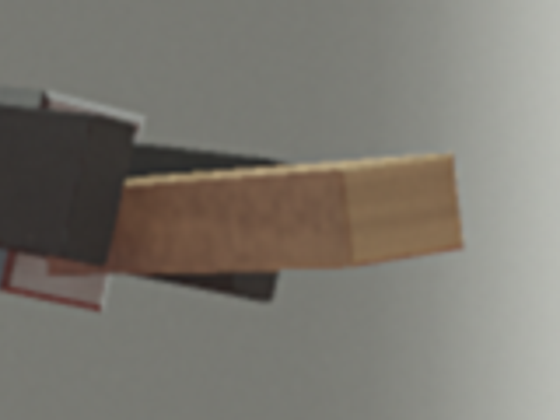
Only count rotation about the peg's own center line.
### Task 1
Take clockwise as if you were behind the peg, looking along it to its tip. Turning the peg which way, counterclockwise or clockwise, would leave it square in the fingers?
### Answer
Counterclockwise

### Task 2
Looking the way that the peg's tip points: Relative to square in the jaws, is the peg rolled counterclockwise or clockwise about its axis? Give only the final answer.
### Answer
Clockwise
